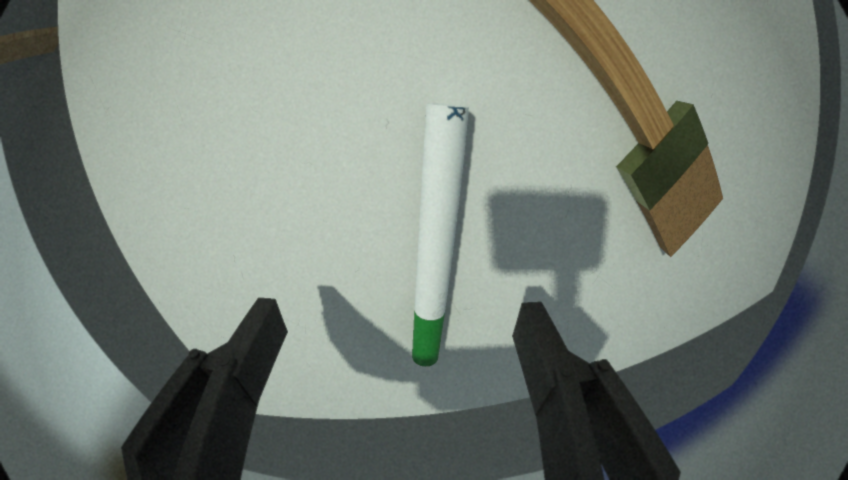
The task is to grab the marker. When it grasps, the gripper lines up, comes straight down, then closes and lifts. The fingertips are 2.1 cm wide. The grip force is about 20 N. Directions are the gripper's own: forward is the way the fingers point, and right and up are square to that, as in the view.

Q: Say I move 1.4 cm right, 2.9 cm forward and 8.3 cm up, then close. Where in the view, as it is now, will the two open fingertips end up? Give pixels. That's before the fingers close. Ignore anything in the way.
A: (302, 106) and (557, 110)

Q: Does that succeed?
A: Yes.

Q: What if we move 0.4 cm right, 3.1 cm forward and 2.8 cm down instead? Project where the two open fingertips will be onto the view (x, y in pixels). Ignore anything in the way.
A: (320, 315) and (500, 317)

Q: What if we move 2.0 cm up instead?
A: (269, 279) and (526, 282)

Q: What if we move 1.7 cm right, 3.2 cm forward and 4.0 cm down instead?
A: (345, 329) and (516, 329)
